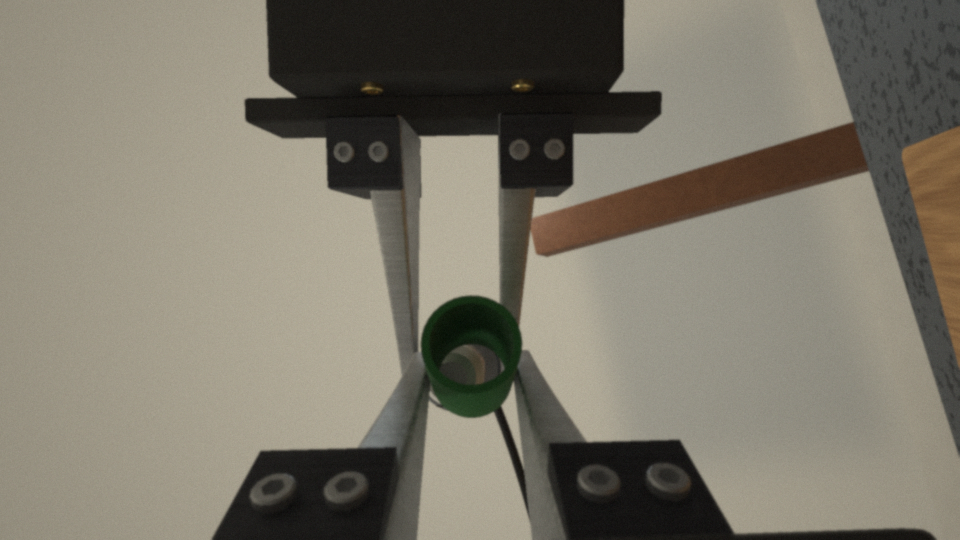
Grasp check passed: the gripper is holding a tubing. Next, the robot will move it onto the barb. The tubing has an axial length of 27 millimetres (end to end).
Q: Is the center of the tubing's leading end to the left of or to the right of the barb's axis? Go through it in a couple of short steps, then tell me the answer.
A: Leading end at (472, 376), barb at (451, 377)
Gap along the axis ≈ 3.2 mm
Pushed straight on, it lands at (472, 375)
Its miss has a component of 21.6 px to the right
Scale that way ≈ 4.27 px/mm
Offset = 21.6 / 4.27 = 5.1 mm
Answer: Right

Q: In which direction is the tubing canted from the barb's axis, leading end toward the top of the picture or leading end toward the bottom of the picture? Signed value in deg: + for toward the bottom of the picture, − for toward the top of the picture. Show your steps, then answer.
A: Leading end at (472, 376)
20 mm back along its center line: (471, 352)
If it were straight, that would be at (465, 388)
The difference has a component of 35.3 px toward the top of the picture
At about 5.29 px/mm, that's 35.3 / 5.29 = 6.7 mm
Its tail end leans asin(6.7 / 20) = 20° that way, so its leading end points toward the bottom of the picture
Answer: 20

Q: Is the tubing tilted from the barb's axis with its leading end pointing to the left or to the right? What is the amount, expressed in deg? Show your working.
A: Leading end at (472, 376)
20 mm back along its center line: (471, 352)
If it were straight, that would be at (465, 388)
The difference has a component of 5.5 px to the right
At about 5.22 px/mm, that's 5.5 / 5.22 = 1.1 mm
Its tail end leans asin(1.1 / 20) = 3° that way, so its leading end points to the left
Answer: Left, 3°

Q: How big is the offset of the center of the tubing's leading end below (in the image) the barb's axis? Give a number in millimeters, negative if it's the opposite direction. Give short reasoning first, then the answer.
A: Leading end at (472, 376), barb at (451, 377)
Gap along the axis ≈ 3.2 mm
Pushed straight on, it lands at (472, 375)
Its miss has a component of 2.3 px toward the top of the picture
Scale that way ≈ 4.34 px/mm
Offset = 2.3 / 4.34 = 0.5 mm
Answer: -0.5

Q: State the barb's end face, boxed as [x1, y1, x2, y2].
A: [426, 352, 475, 402]

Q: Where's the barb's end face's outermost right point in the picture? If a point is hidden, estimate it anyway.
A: (476, 377)

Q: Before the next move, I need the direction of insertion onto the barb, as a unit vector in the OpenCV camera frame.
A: [0.03, 0.08, 1.00]

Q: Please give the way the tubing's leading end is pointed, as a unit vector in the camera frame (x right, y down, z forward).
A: [-0.03, 0.41, 0.91]
